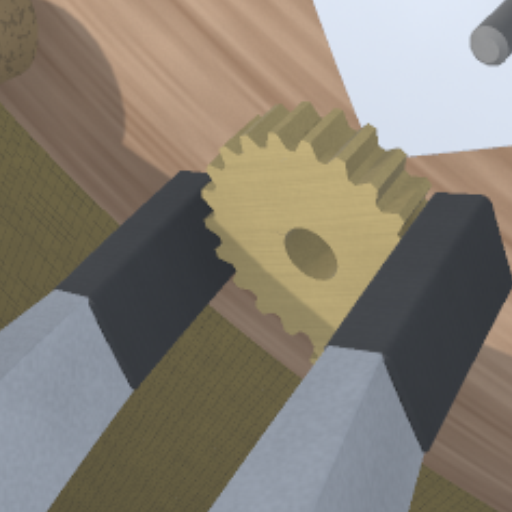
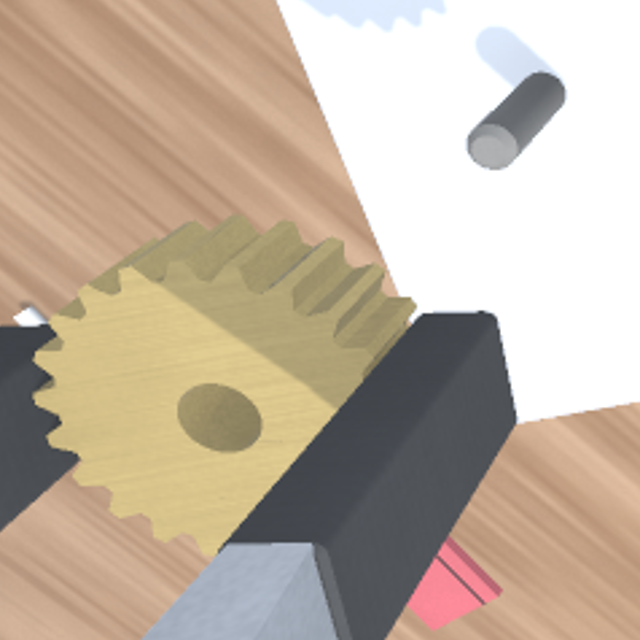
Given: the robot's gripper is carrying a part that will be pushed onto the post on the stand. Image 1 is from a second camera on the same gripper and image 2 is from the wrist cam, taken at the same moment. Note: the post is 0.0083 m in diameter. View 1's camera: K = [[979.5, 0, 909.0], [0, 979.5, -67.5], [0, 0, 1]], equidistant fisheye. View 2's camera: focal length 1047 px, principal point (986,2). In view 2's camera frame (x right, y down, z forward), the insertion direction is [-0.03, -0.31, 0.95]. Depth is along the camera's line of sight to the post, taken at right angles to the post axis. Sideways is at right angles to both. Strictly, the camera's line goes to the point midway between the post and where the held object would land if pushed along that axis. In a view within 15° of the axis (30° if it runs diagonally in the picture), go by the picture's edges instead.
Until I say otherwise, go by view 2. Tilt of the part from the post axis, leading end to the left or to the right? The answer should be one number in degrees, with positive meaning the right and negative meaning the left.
1
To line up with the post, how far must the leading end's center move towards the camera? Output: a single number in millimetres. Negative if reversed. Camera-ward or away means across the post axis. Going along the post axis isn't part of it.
-0.7
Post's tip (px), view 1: (485,49)
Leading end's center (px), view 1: (339,218)
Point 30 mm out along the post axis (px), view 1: (415,124)
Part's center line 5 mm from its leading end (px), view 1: (323,238)
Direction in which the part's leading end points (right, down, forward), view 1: [-0.01, -0.31, 0.95]
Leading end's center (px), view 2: (274,363)
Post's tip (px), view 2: (488,151)
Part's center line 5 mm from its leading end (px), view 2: (245,393)
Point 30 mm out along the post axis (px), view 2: (396,248)
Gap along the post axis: 56.4 mm
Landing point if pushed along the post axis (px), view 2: (486,144)
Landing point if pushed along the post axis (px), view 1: (487,55)
